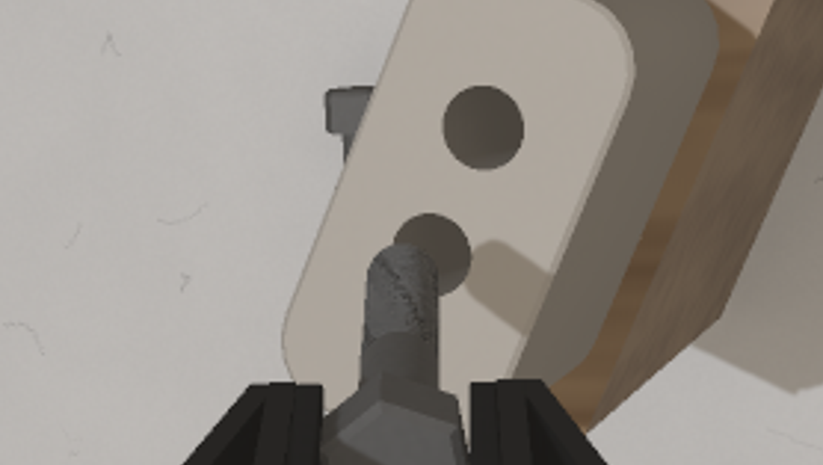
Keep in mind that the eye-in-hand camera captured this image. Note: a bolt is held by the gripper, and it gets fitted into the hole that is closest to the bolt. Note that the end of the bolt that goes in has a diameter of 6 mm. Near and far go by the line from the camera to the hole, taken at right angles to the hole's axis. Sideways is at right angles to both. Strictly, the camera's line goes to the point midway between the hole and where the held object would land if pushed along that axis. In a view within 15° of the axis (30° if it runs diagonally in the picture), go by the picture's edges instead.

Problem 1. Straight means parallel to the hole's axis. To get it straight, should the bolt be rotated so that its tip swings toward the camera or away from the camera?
Toward the camera
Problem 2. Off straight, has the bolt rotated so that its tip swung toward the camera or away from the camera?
Away from the camera
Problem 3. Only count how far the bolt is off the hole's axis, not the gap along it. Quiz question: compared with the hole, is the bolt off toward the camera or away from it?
Toward it
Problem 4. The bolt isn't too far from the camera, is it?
No, it isn't.
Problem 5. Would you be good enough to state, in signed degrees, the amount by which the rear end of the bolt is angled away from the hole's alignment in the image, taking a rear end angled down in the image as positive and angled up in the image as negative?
+17°
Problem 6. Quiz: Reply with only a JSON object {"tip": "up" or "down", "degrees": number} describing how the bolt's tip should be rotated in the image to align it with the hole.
{"tip": "down", "degrees": 17}
